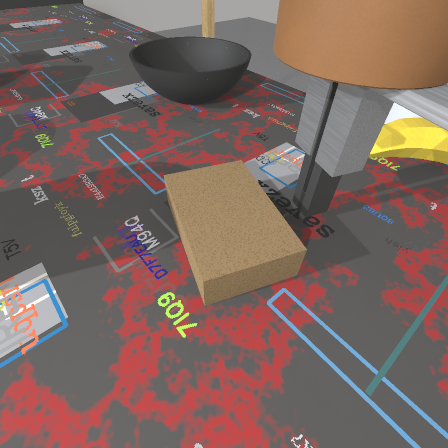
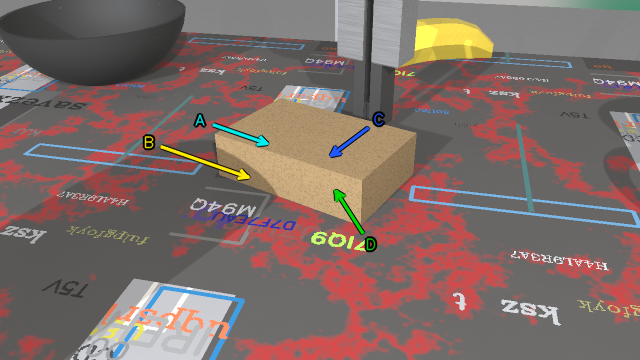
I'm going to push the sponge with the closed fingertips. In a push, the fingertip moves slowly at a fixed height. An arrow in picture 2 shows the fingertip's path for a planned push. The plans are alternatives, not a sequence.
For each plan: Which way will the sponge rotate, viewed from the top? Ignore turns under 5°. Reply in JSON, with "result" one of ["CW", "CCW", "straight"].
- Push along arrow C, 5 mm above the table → {"result": "straight"}
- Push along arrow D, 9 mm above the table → {"result": "CCW"}
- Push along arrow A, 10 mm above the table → {"result": "straight"}
